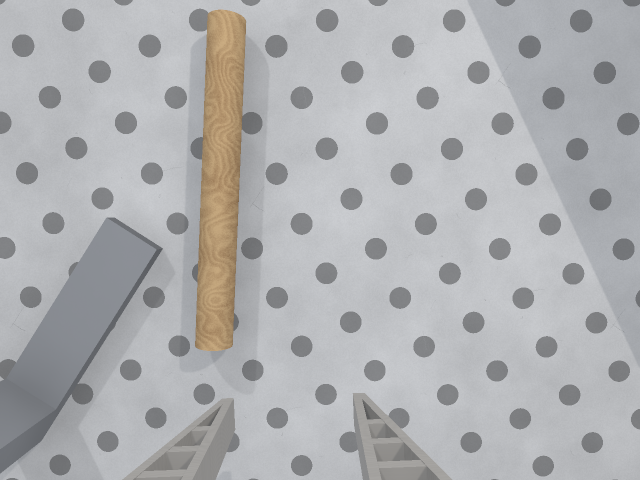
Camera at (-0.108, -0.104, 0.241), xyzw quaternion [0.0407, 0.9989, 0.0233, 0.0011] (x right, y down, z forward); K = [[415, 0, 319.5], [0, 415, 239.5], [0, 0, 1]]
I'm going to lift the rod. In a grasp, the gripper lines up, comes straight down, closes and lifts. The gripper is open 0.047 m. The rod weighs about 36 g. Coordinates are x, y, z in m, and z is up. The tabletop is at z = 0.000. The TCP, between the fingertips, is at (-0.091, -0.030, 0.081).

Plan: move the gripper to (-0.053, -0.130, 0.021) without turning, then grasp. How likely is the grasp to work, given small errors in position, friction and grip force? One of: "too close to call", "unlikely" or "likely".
unlikely

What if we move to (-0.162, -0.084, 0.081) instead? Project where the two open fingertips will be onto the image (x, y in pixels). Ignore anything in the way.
(402, 262) and (523, 257)

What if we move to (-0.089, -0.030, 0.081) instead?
(228, 414) and (347, 409)
